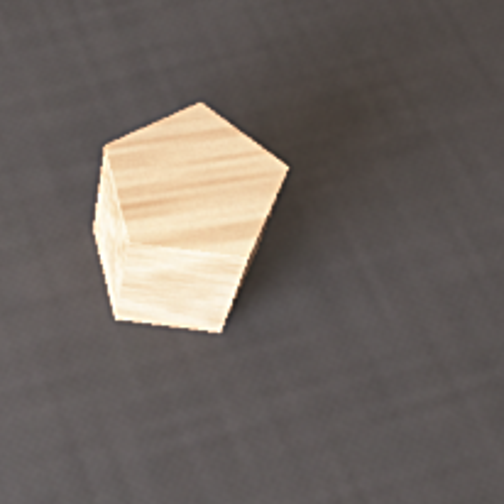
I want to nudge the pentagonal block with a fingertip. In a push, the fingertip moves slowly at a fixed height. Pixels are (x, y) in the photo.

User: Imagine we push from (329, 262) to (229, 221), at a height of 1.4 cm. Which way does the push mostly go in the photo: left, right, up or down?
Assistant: left

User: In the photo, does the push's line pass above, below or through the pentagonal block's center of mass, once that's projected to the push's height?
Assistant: Above it

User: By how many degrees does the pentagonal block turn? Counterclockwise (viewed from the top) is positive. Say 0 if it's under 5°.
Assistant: 31
